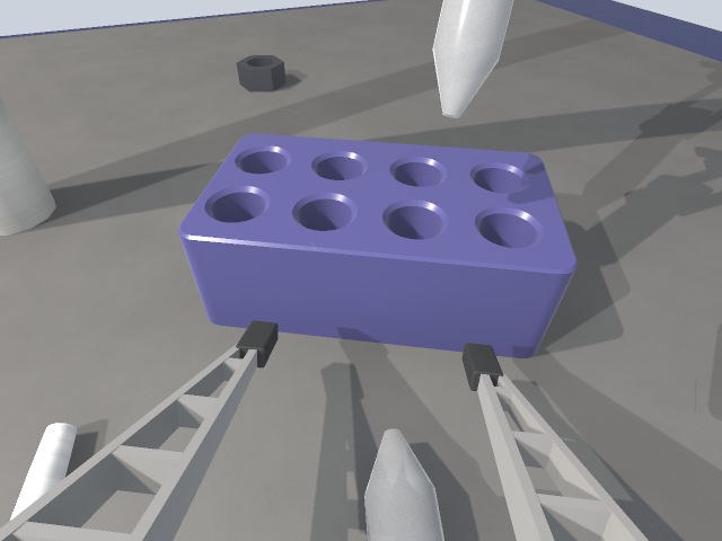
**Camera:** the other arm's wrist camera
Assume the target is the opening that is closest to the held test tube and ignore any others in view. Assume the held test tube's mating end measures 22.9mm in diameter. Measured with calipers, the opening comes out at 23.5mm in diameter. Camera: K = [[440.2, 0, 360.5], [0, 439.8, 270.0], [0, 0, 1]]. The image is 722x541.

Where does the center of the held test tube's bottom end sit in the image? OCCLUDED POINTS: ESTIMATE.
(451, 116)
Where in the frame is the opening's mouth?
(415, 218)
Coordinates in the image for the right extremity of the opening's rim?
(443, 221)
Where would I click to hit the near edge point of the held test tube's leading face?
(451, 115)
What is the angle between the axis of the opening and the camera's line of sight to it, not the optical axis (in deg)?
53.7
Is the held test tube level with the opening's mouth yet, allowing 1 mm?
No
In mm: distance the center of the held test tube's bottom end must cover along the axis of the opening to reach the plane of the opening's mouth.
42.5 mm
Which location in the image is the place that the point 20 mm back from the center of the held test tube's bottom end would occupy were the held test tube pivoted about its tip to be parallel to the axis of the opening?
(460, 56)
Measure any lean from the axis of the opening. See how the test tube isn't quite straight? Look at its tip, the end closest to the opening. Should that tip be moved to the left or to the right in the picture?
Right
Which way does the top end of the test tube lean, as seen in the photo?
Right
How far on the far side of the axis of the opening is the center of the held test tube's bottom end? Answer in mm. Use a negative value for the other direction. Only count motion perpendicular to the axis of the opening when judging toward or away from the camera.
5.0
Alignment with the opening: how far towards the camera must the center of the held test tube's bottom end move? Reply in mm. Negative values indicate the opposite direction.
5.0
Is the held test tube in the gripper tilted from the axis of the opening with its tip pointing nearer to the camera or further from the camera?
Nearer
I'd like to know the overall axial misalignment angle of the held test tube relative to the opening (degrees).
32.9
